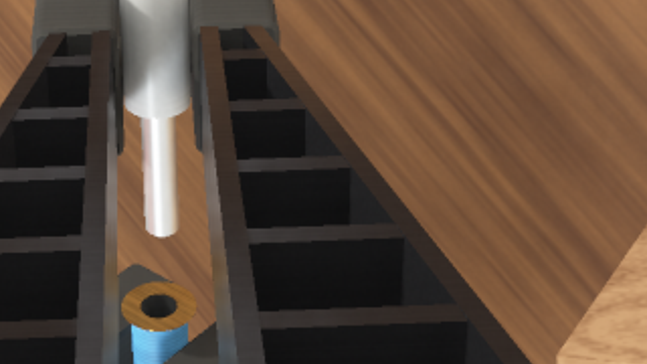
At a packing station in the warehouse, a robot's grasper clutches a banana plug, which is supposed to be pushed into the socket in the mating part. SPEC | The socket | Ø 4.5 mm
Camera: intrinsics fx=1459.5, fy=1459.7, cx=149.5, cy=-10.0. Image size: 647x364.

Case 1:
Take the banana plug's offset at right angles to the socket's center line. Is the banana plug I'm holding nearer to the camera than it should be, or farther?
It's nearer than it should be.
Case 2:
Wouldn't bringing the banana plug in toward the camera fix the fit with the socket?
No
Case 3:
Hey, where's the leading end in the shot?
(162, 230)
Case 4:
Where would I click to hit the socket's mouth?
(158, 306)
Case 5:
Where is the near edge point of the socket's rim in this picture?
(159, 318)
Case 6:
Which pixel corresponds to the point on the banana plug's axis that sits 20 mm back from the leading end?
(157, 85)
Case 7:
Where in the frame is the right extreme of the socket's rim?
(177, 305)
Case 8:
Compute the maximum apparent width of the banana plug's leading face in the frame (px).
24
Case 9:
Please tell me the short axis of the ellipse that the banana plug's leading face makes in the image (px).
14
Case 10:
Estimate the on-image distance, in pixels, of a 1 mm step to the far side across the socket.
5.4
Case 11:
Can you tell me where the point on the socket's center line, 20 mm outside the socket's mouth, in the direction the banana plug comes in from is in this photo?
(153, 171)
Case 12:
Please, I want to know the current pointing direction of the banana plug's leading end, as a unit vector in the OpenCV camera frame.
[0.03, 0.88, 0.47]
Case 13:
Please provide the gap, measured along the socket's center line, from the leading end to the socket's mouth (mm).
12.1
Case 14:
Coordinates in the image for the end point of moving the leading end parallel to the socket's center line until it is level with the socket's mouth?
(165, 310)
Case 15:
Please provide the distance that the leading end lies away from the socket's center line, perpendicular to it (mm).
1.1
